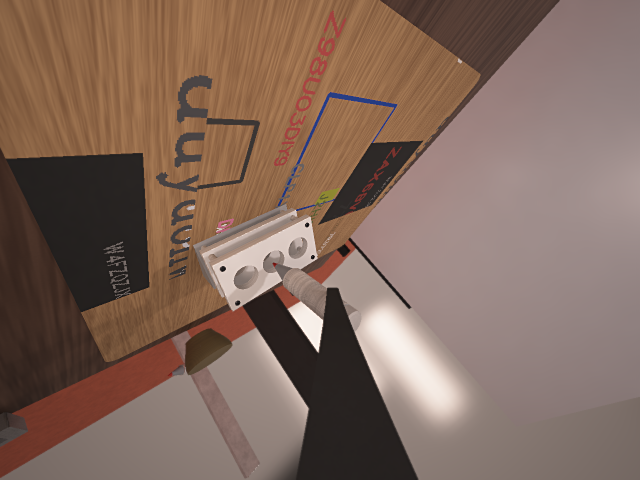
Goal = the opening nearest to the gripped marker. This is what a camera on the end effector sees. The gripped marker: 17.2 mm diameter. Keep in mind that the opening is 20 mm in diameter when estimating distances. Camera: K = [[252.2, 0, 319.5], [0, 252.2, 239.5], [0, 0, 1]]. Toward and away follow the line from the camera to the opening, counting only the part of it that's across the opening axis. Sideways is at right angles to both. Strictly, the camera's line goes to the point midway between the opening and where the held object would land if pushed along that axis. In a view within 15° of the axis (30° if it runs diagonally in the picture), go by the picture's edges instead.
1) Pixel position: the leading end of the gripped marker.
[273, 263]
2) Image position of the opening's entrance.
[273, 261]
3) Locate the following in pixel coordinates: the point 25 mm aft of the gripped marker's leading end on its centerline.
[290, 277]
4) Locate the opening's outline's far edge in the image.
[281, 267]
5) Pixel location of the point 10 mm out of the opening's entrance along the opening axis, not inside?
[280, 267]
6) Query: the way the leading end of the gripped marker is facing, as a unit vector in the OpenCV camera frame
[-0.65, -0.34, 0.68]
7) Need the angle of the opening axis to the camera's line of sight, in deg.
41
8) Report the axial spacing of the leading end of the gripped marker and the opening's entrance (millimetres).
0
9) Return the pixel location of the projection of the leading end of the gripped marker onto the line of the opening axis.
[274, 261]
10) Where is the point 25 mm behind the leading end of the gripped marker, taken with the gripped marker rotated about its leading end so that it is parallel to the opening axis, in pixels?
[290, 277]
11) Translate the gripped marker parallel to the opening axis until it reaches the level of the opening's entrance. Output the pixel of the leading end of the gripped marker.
[273, 263]
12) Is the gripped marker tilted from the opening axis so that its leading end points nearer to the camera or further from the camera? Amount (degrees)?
0°
